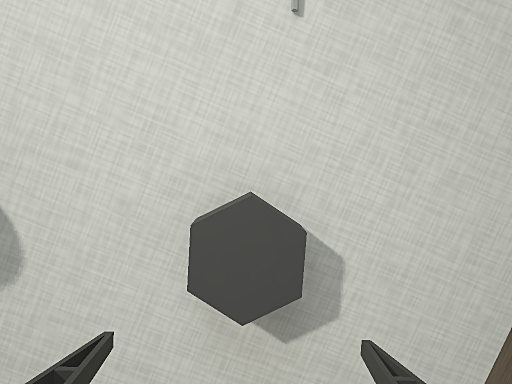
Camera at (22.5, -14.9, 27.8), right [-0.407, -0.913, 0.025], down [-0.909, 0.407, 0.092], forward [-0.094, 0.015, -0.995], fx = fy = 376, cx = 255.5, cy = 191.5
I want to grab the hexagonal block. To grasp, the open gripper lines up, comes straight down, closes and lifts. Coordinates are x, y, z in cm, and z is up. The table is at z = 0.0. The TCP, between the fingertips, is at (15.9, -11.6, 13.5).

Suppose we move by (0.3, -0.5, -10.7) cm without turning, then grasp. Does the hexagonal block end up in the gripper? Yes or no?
Yes

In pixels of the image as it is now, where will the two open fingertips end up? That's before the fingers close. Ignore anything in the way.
(174, 256) and (318, 262)

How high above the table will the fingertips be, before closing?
2.7 cm

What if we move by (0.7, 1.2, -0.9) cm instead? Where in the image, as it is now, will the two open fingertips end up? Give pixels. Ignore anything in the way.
(87, 326) and (321, 334)

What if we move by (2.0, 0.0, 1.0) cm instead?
(78, 303) and (348, 313)

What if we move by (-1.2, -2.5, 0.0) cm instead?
(183, 340) and (427, 347)

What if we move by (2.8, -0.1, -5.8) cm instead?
(129, 241) and (310, 248)
